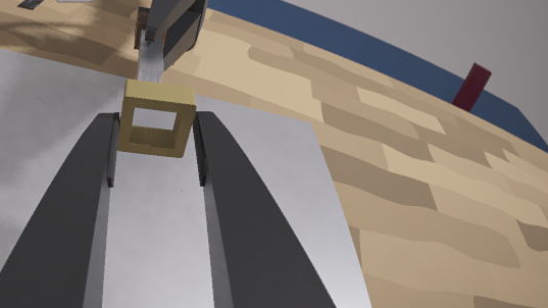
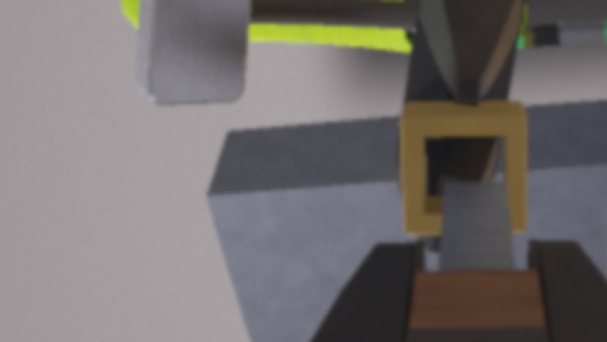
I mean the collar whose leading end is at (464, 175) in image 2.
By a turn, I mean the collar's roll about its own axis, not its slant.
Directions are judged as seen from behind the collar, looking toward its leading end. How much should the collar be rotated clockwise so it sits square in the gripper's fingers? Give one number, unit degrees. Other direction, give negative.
-10
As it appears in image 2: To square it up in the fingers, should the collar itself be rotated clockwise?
yes
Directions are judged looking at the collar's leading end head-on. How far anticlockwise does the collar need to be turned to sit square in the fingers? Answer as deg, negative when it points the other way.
-10
